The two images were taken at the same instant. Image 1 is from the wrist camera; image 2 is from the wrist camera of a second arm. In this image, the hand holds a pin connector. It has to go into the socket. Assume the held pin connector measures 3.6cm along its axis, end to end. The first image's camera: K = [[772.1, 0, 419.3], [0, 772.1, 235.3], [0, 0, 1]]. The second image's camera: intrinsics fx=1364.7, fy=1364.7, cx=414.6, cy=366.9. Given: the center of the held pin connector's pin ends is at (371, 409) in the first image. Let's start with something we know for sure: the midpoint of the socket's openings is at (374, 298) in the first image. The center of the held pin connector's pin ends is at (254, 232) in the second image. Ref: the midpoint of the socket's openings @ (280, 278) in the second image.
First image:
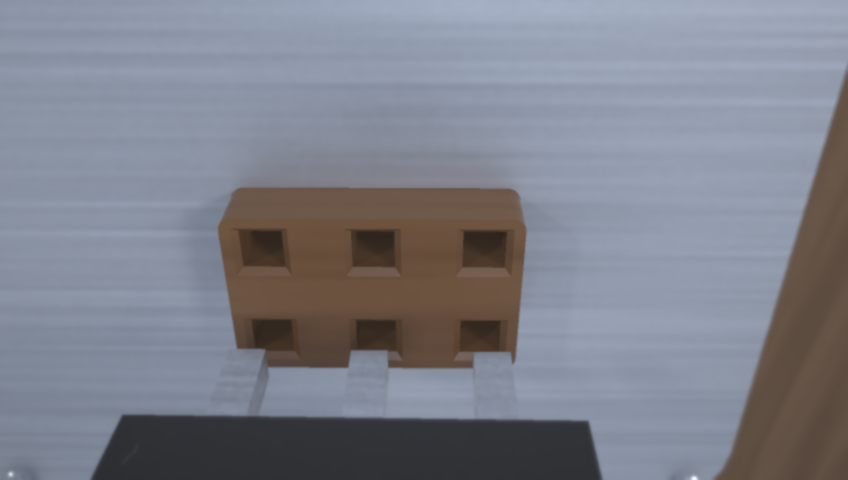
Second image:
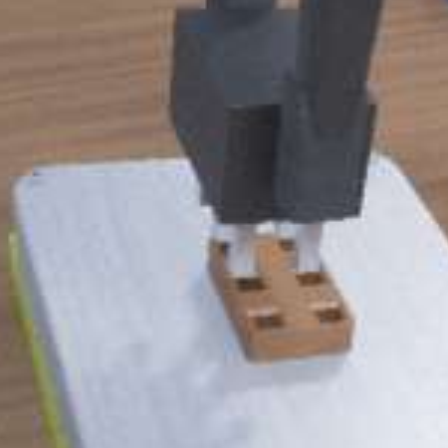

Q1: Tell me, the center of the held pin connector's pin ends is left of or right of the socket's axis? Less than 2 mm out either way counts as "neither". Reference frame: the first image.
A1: neither

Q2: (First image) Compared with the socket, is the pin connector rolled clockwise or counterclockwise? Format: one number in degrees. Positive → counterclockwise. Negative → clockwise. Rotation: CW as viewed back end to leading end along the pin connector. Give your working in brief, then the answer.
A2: Across its leading end, its midline runs from (238, 407) to (505, 411)
Matched to the socket, that would run from (238, 407) to (505, 411)
So it's rolled about 0°
=> 0

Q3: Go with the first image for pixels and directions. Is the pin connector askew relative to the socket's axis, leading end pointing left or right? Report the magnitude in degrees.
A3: 1° right

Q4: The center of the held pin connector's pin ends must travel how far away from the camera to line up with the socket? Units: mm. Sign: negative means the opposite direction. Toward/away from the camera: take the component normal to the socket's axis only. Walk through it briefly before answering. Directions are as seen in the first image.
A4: The first image: leading end at (371, 409), socket at (374, 298)
The second image: leading end at (254, 232), socket at (280, 278)
Let g be the gap along the axis, d the offset away from the first image's camera, and s the offset to the right in the first image
s ≈ 0.8 mm
In the first image it looks 11.4 mm out along the axis: 0.6 g + 0.8 d - 0.01 s = 11.4
In the second image it looks 8.0 mm out along the axis: 0.82 g - 0.14 d - 0.55 s = 8.0
Solving: g = 11.3 mm, d = 5.8 mm
=> -5.8

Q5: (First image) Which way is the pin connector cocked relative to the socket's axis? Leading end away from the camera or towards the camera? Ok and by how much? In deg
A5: 1° away

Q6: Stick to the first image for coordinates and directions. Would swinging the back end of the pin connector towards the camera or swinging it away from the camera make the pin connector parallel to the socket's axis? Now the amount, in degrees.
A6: 1° away

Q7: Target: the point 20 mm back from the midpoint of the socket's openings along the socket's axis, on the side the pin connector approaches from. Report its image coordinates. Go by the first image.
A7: (361, 432)

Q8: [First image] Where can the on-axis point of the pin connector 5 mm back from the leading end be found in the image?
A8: (368, 445)

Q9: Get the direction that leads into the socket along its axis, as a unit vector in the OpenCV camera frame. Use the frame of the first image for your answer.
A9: [0.01, -0.53, 0.85]

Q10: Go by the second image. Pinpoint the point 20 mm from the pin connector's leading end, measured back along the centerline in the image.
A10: (264, 136)

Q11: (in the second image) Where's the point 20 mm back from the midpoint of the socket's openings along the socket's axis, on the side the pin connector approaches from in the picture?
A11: (289, 189)

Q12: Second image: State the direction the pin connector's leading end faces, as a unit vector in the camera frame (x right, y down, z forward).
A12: [-0.16, 0.79, 0.59]

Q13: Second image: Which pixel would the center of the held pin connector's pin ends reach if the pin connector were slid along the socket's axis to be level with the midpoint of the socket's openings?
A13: (250, 282)

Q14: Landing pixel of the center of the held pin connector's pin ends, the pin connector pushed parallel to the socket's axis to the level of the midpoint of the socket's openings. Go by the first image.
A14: (377, 339)

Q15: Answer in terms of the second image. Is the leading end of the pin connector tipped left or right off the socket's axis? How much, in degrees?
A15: 1° left

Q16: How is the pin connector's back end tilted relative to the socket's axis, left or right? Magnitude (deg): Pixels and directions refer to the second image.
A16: 1° right
